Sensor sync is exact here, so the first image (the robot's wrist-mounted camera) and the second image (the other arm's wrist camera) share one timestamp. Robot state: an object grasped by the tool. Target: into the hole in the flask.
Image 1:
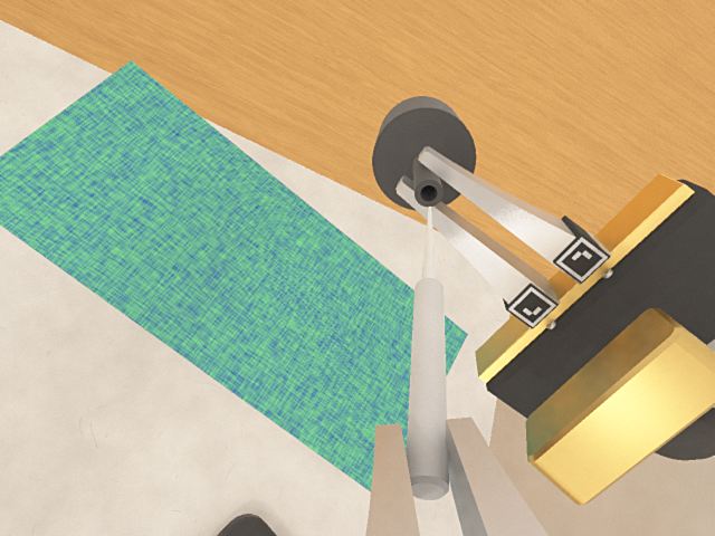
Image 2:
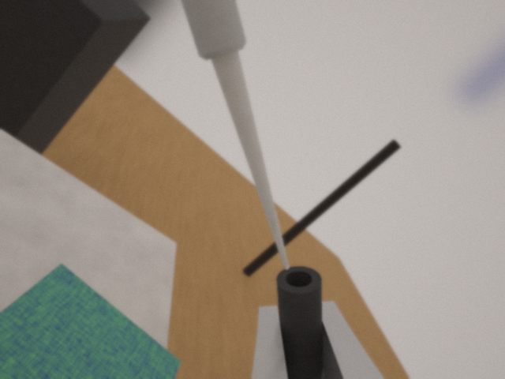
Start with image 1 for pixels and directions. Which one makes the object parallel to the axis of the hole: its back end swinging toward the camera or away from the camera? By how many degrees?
Toward, 11°
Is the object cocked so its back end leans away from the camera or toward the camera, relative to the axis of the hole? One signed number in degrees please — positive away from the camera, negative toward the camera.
11
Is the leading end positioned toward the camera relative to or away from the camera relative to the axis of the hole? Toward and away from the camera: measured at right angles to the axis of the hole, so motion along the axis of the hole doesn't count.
Away
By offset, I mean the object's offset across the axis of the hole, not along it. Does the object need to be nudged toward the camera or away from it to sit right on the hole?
Toward it
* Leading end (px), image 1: (429, 207)
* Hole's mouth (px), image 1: (428, 193)
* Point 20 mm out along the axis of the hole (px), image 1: (431, 208)
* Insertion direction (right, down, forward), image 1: [0.09, -0.43, 0.90]
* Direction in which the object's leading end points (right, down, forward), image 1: [0.13, -0.60, 0.79]
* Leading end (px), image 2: (286, 268)
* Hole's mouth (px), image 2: (298, 278)
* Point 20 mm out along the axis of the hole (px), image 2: (296, 210)
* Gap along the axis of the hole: 5.6 mm
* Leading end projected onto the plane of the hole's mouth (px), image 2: (287, 286)
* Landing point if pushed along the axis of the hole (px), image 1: (429, 203)
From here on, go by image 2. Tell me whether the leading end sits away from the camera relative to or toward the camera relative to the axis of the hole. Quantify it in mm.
Toward, 3.2 mm
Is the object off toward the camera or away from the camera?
toward the camera
